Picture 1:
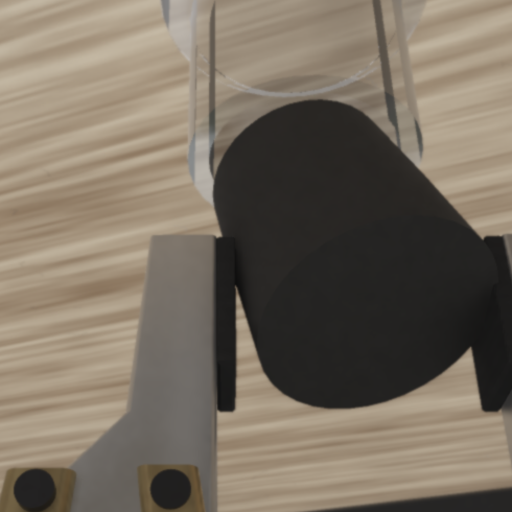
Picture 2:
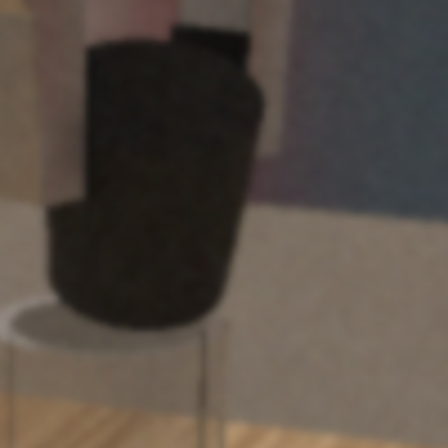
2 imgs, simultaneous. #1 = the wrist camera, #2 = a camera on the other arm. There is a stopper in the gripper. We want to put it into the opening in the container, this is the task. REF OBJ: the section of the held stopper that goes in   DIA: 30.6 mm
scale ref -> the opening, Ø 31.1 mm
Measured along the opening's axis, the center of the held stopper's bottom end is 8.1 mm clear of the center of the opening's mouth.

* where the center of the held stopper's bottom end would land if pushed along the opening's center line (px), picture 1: (298, 142)
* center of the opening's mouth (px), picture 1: (304, 161)
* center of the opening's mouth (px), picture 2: (108, 323)
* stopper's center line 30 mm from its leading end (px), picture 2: (153, 110)
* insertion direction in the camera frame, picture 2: [-0.02, 0.95, 0.31]
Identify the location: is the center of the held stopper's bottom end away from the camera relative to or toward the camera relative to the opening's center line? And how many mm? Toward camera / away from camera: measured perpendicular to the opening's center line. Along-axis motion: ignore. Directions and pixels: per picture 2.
toward, 2.0 mm
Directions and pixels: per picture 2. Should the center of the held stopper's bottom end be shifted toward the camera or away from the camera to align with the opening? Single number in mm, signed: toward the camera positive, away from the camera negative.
-2.0
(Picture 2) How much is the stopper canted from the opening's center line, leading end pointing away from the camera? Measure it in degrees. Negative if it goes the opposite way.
21
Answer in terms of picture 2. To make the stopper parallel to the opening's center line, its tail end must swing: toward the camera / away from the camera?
away
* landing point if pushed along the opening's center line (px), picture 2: (136, 327)
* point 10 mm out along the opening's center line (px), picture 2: (109, 261)
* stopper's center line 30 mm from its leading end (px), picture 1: (371, 306)
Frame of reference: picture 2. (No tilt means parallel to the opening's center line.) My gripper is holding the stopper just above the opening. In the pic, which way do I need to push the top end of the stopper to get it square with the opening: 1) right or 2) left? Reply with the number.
2
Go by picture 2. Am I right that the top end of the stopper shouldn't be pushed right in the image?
Yes
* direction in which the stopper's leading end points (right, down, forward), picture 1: [-0.22, -0.63, 0.74]
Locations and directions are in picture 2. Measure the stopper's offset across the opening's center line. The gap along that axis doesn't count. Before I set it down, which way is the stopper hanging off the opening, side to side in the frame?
Right
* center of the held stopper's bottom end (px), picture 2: (137, 276)
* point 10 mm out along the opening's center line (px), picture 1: (307, 209)
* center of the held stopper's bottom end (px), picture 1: (301, 181)
